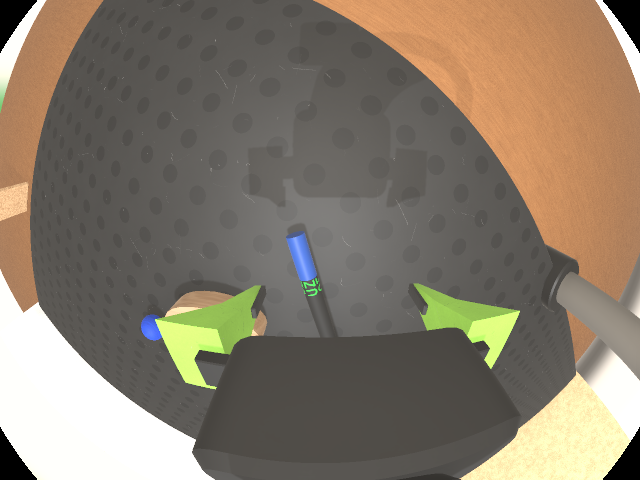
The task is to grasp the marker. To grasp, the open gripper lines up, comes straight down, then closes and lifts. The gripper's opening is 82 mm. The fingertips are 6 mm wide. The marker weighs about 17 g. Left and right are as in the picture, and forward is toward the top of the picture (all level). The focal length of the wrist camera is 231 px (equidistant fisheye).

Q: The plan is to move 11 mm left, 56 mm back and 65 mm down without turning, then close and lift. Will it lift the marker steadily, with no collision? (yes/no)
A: no
